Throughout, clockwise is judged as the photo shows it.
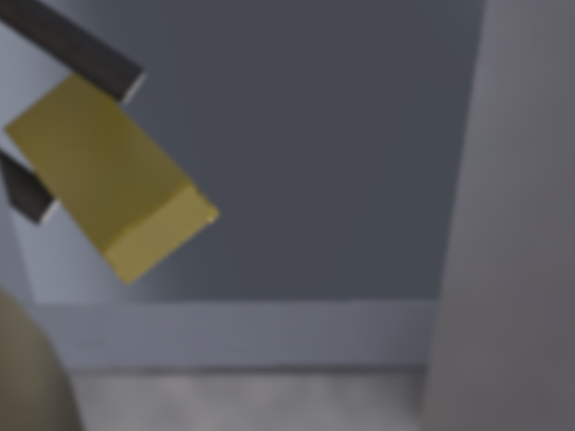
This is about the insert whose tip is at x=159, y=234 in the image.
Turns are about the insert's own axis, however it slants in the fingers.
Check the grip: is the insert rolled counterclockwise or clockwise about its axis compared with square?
Clockwise

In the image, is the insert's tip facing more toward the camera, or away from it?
Toward

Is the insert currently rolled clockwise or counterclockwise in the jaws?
Clockwise
